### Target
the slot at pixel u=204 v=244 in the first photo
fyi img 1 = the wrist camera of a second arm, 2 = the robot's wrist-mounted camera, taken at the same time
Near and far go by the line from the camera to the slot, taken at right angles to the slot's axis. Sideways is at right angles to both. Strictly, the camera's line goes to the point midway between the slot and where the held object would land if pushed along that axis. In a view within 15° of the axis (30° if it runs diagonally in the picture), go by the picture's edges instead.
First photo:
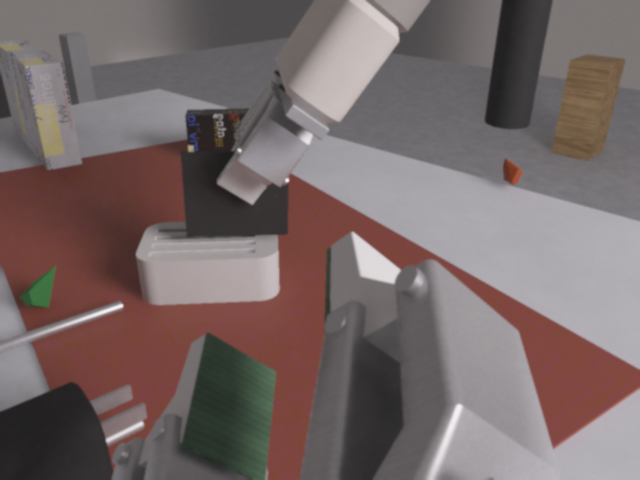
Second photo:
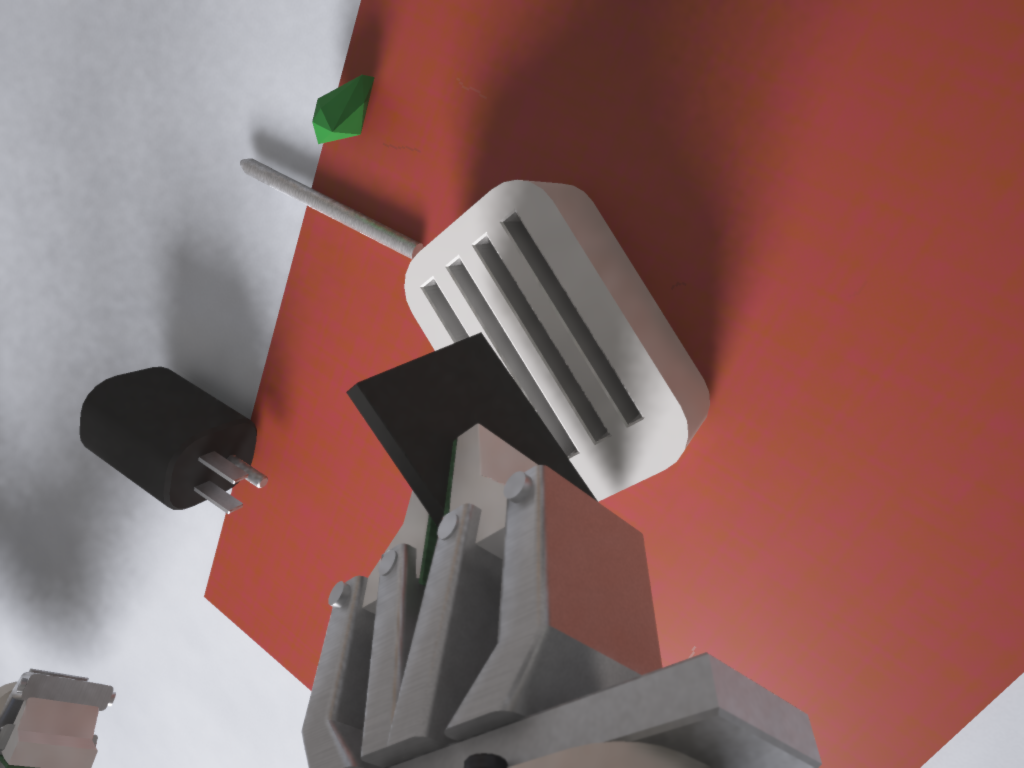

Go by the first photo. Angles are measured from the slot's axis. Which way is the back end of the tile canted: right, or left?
It's canted right.
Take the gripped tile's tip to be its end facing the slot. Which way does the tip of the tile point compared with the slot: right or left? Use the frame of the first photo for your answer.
Left
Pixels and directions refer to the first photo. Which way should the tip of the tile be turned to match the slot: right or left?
Right
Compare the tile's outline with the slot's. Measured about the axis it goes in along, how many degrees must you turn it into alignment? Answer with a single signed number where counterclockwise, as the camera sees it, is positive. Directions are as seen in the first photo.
-3 degrees
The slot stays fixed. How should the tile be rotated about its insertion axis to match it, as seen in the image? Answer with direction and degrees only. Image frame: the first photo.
clockwise 3 degrees
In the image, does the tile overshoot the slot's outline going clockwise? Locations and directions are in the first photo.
No.
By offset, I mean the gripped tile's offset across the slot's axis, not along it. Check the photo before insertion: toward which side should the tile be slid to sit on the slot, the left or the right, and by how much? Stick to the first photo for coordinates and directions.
The left, 19 mm
